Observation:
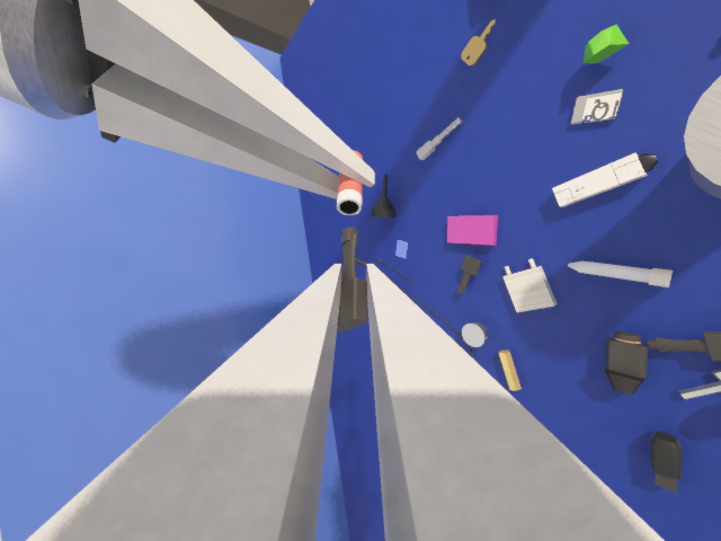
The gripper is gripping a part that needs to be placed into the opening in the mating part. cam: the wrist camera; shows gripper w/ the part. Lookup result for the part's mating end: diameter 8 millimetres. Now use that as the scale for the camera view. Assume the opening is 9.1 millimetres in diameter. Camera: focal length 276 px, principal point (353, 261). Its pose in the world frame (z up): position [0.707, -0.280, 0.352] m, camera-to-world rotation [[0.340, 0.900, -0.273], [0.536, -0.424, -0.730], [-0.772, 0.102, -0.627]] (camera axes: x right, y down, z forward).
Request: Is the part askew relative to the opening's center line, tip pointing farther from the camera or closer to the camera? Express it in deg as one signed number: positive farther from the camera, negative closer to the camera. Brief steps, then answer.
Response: If it were straight, the part would be seen about 52° from end-on
It's seen about 54° from end-on
Its rear end leans 54 - 52 = 2° farther from the camera, so its tip points closer to the camera
=> -2
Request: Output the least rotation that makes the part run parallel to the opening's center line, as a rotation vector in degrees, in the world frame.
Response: [0, -2, 1]
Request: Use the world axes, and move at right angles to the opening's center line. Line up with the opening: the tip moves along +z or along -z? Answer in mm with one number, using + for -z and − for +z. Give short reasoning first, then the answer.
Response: Move right ≈ -1.1 mm, along [0.38, 0.49, -0.78]
Move farther from the camera ≈ -10.4 mm, along [0.22, -0.87, -0.44]
z: -1.1 × -0.78 + -10.4 × -0.44 = 5.4 mm
=> -5.4
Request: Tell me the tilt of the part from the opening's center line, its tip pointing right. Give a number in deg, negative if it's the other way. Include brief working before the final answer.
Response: Tip at (350, 231)
50 mm back along its center line: (347, 324)
If it were straight, that would be at (345, 323)
The difference has a component of 2.1 px right
At about 2.31 px/mm, that's 2.1 / 2.31 = 0.9 mm
Its rear end leans asin(0.9 / 50) = 1° that way, so its tip points left
=> -1
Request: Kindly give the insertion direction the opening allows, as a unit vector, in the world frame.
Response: [-0.90, 0.00, -0.44]
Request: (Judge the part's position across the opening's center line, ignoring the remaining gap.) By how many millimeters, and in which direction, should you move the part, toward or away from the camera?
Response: 10.4 mm toward the camera
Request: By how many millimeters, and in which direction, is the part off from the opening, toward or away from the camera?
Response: 10.4 mm away from the camera
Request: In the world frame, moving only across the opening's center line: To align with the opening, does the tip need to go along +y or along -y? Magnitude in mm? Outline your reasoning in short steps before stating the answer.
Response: Move right ≈ -1.1 mm, along [0.38, 0.49, -0.78]
Move farther from the camera ≈ -10.4 mm, along [0.22, -0.87, -0.44]
y: -1.1 × 0.49 + -10.4 × -0.87 = 8.5 mm
=> +y, 8.5 mm
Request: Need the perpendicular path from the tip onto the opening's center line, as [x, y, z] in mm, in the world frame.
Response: [-2.7, 8.4, 5.5]
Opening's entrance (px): (349, 207)
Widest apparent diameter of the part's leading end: 15 px
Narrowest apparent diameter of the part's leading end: 9 px
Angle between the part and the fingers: 43 degrees
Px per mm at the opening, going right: 2.0
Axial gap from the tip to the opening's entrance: 7.0 mm
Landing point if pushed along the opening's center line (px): (350, 220)
